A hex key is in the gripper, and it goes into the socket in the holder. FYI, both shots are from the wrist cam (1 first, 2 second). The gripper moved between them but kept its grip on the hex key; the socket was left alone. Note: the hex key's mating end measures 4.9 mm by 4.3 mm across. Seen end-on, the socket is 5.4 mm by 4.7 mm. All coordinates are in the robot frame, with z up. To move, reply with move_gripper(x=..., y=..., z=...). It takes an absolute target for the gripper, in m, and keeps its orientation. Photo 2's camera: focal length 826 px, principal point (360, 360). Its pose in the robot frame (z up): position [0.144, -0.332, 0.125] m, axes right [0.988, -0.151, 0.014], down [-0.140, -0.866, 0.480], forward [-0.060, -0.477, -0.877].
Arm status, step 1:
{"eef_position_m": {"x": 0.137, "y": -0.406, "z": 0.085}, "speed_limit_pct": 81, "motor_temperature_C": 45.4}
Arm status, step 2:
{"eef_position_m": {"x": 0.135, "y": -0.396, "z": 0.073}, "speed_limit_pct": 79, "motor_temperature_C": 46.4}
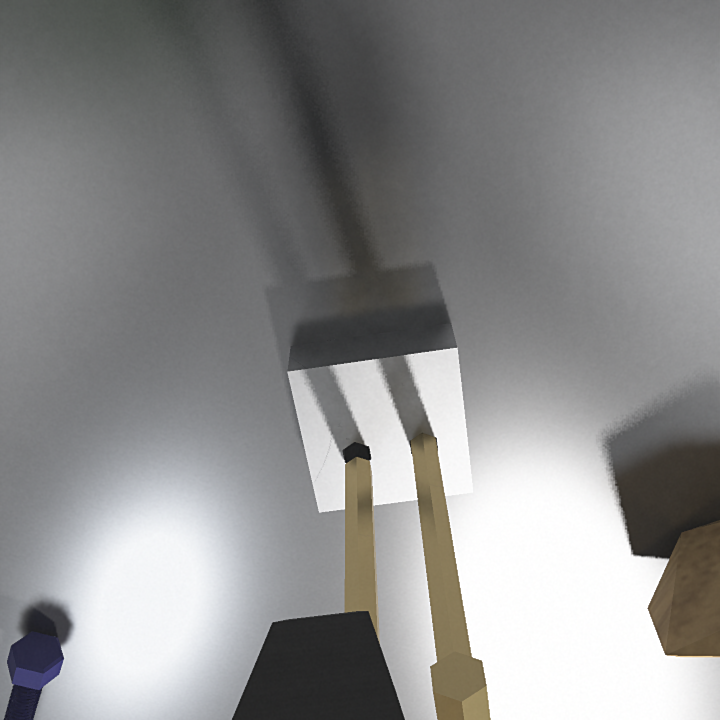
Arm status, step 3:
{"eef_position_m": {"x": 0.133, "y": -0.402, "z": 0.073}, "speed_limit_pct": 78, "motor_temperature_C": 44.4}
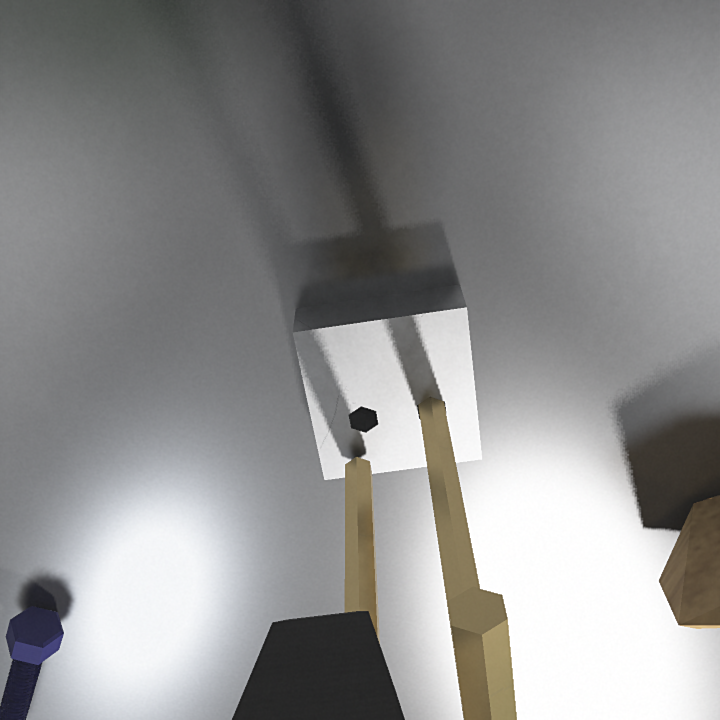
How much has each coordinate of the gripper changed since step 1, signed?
{"x": -0.004, "y": 0.004, "z": -0.012}
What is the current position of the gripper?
{"x": 0.133, "y": -0.402, "z": 0.073}
